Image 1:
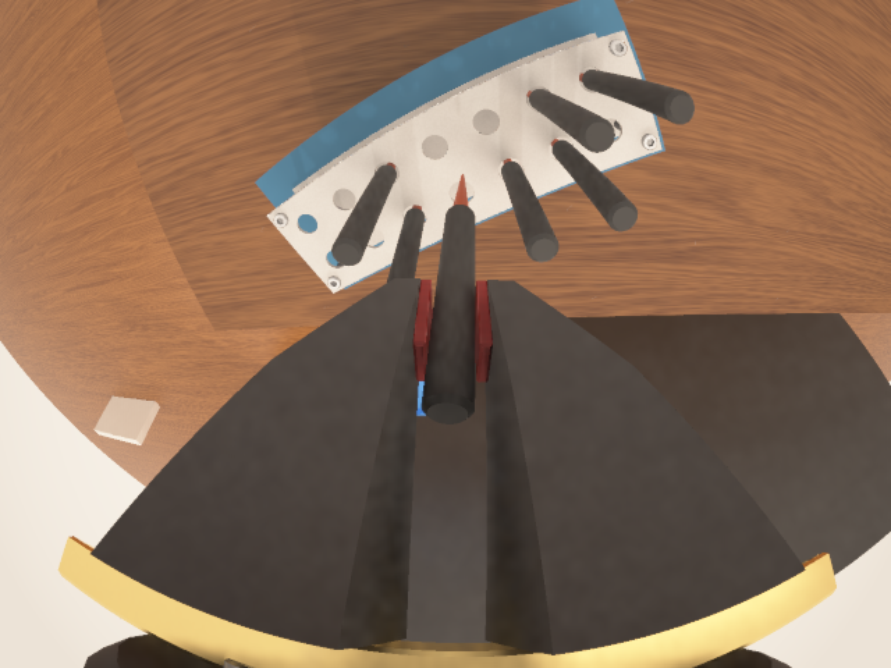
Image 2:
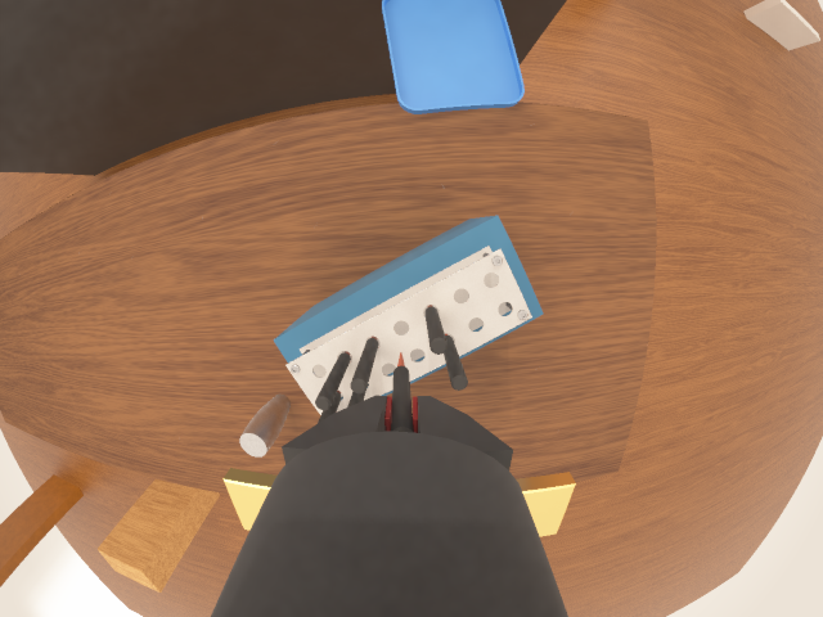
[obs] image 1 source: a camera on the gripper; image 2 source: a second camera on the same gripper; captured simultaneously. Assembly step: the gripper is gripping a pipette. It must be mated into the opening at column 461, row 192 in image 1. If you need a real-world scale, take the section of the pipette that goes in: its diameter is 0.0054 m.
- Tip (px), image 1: (462, 175)
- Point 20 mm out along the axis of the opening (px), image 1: (462, 213)
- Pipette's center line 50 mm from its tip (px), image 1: (458, 251)
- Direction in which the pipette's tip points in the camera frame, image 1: [0.06, -0.72, 0.69]
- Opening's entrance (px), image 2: (401, 328)
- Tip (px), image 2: (401, 352)
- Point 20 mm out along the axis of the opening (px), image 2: (400, 338)
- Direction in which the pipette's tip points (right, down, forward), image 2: [-0.03, -0.19, 0.98]
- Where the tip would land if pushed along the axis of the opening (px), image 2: (401, 345)
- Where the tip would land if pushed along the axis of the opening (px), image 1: (462, 165)

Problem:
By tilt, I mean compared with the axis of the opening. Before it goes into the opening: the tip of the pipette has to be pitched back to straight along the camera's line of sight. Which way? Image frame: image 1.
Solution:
Away from the lens

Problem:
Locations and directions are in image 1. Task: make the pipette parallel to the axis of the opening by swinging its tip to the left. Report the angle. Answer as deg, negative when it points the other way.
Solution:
2

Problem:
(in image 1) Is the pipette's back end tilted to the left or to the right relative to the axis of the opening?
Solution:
Left

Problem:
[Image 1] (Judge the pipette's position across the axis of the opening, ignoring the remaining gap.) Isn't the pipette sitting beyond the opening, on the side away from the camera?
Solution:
No

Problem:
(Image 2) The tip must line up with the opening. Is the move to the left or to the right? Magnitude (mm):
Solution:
Left, 1.1 mm

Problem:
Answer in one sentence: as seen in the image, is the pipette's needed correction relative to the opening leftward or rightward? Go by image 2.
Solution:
Its needed correction is leftward.

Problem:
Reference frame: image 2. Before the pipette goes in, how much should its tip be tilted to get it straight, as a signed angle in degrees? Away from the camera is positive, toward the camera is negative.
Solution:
-3°

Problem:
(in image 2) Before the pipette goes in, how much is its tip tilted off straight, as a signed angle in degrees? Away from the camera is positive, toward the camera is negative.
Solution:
+3°
